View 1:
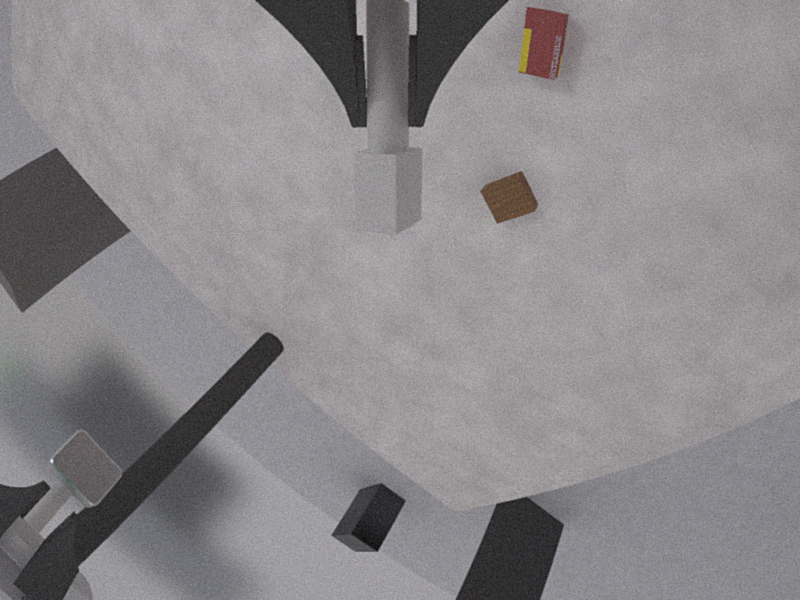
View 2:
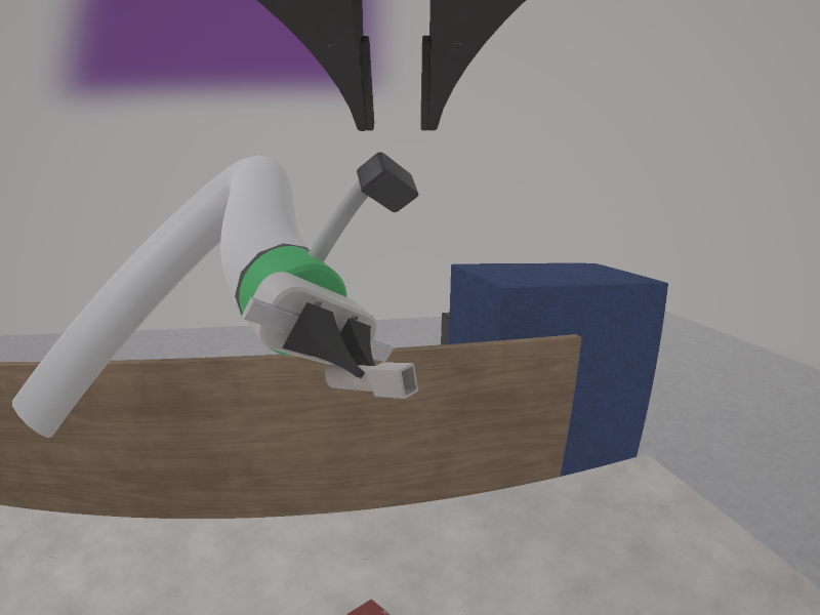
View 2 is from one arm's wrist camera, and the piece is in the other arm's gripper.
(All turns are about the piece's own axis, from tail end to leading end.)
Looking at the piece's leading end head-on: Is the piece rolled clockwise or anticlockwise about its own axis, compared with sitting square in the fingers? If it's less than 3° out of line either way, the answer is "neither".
Anticlockwise
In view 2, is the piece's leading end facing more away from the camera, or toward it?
Toward
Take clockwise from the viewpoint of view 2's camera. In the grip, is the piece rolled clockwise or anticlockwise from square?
Anticlockwise
